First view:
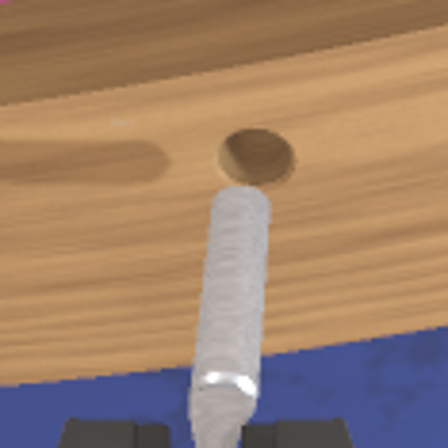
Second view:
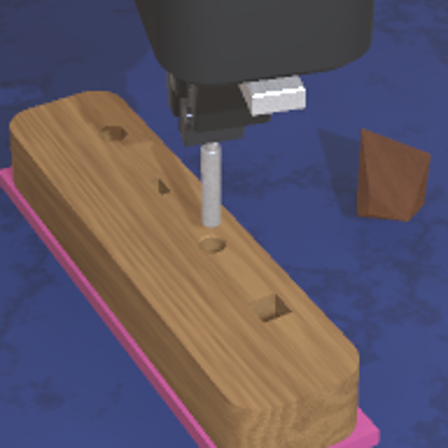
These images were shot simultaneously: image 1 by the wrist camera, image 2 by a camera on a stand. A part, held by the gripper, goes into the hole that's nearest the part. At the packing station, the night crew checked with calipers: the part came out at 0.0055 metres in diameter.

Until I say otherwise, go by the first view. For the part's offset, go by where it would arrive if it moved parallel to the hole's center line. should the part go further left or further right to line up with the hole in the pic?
further right
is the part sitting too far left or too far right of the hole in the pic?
too far left
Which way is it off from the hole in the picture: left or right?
Left
